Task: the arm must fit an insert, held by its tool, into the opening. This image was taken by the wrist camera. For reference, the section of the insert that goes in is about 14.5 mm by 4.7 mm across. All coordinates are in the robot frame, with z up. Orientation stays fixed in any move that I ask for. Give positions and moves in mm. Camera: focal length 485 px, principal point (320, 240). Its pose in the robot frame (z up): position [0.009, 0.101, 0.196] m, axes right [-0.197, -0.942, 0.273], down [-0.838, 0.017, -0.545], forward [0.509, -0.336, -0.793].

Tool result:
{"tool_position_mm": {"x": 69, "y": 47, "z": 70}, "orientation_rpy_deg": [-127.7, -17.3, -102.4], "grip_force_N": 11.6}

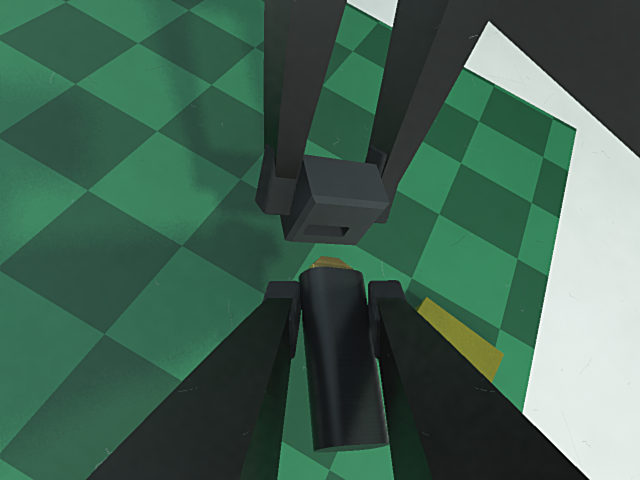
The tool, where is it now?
{"x": 69, "y": 47, "z": 70}

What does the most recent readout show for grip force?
11.6 N
